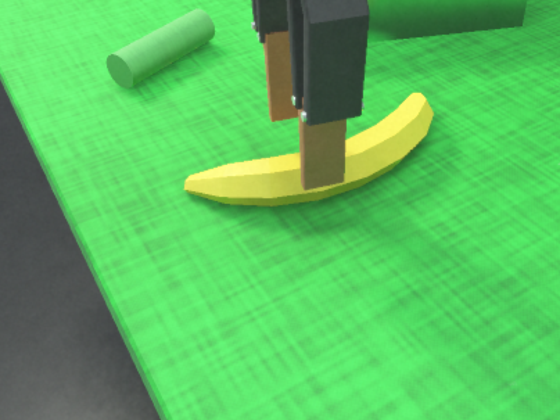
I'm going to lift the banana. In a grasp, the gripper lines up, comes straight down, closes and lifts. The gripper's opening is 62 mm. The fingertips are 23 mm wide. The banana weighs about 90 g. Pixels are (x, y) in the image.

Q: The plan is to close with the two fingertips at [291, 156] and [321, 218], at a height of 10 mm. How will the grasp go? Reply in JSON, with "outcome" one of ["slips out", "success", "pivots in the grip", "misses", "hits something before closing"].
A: {"outcome": "success"}
